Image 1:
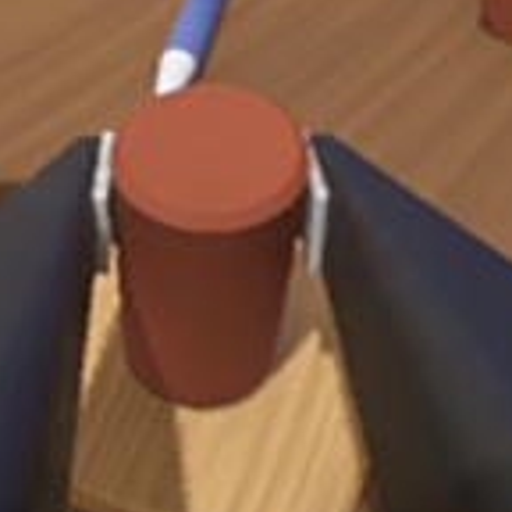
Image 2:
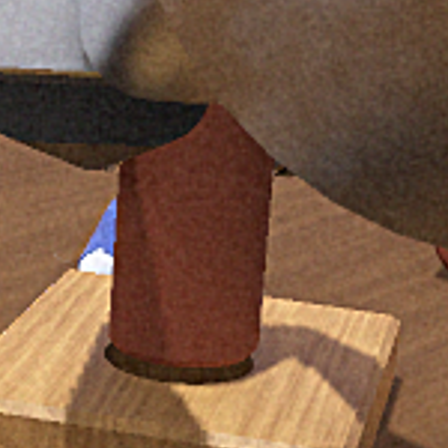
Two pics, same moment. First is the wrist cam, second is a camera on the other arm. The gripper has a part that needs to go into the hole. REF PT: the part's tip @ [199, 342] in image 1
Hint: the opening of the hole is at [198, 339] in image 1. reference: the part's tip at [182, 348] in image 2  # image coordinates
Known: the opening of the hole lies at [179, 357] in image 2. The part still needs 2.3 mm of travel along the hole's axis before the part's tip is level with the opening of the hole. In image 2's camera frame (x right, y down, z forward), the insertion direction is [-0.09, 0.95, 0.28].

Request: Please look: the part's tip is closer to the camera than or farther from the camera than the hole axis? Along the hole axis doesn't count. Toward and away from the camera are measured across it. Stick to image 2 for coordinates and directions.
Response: closer

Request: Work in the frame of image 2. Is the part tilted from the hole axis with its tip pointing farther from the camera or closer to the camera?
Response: closer
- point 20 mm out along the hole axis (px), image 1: [202, 279]
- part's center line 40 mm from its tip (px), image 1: [208, 188]
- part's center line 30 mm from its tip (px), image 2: [195, 172]
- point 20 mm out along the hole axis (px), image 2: [188, 244]
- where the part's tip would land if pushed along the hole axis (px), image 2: [181, 361]
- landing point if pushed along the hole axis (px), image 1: [199, 348]

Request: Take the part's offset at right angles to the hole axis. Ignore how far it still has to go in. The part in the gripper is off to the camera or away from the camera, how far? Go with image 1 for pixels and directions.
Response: To the camera, 1.7 mm.

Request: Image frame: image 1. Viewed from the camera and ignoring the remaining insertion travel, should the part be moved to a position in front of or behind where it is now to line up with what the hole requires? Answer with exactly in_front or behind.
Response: behind
